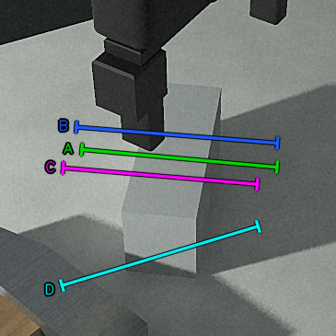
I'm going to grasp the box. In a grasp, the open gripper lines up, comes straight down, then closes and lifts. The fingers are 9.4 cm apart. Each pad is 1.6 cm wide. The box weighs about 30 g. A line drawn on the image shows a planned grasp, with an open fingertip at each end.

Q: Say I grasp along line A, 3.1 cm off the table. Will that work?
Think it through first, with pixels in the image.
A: Open fingertips: [81, 149] and [277, 167]
Way in: clear.
The fingers overlap it by 1.0 cm from their tips.
Width at the pads: 3.2 cm
Once gripped, the pads press on it head-on.
Weight: about 30 g
Center of mass: [175, 176], 0.2 cm horizontally from the middle of where it's gripped
The pads can hold that.
Answer: Yes
